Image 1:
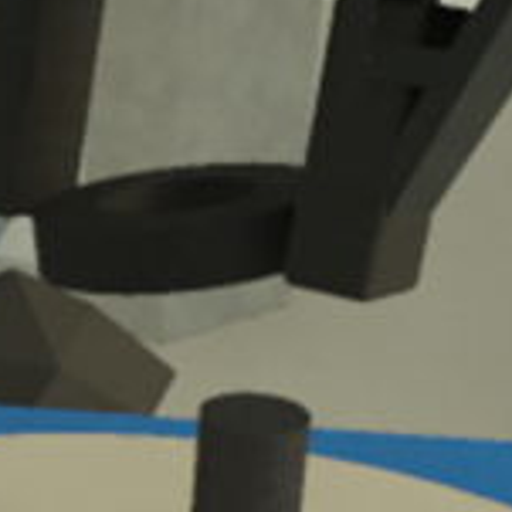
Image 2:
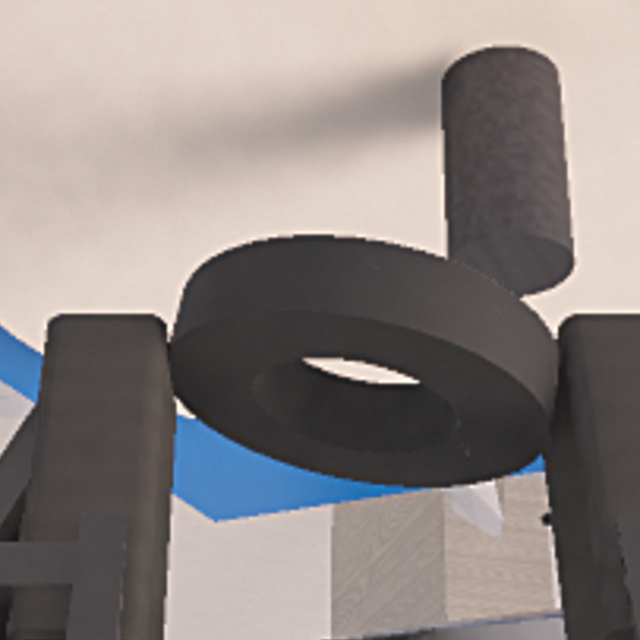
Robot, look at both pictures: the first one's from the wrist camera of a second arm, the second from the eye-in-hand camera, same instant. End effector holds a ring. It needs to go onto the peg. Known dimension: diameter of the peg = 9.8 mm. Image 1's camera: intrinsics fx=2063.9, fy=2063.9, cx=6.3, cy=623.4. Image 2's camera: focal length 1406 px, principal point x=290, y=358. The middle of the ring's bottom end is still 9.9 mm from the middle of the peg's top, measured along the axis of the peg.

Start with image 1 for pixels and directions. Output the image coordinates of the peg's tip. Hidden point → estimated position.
x=255, y=412
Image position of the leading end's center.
x=184, y=257
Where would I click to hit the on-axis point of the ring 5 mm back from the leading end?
x=179, y=201
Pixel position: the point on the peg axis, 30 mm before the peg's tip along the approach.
x=287, y=62
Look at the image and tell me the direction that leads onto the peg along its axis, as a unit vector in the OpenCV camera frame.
[-0.03, 0.88, 0.47]
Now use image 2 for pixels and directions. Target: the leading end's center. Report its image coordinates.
x=368, y=336
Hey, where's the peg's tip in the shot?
x=510, y=267
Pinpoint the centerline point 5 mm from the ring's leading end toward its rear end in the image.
x=355, y=400
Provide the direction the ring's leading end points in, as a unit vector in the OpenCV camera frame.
[0.20, -0.88, 0.43]
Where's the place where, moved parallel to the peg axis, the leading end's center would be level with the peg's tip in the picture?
x=367, y=215
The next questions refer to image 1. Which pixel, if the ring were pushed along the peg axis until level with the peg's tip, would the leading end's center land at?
x=177, y=361
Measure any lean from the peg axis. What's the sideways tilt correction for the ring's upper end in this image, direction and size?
Right, 9°
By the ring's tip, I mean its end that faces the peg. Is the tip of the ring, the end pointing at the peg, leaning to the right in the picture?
Yes
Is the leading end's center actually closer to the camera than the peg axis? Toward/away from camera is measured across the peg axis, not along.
No
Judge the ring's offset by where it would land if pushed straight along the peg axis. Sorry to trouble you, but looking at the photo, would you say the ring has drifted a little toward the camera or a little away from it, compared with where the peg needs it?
away
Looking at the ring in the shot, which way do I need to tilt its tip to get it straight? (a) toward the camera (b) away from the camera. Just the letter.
b
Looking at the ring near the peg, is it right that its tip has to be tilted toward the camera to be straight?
No
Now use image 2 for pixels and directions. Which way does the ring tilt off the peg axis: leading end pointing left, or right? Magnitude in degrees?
Right, 10°
